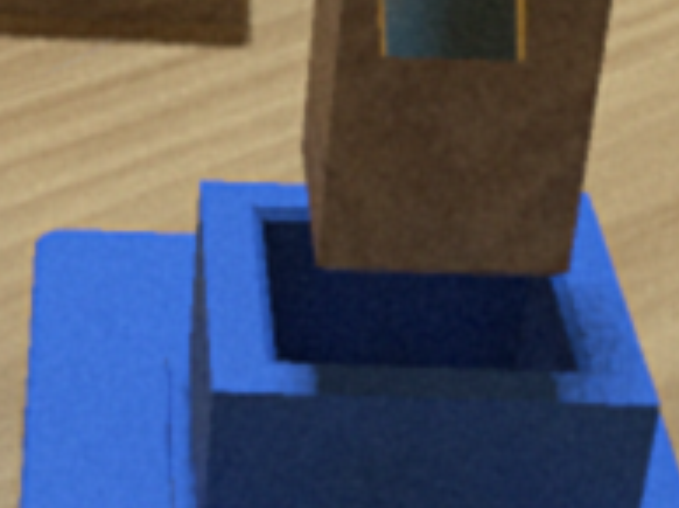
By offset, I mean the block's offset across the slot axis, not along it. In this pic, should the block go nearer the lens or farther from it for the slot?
Farther
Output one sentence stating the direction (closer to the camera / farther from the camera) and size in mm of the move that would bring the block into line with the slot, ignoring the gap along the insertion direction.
Move it 2.1 mm farther from the camera.
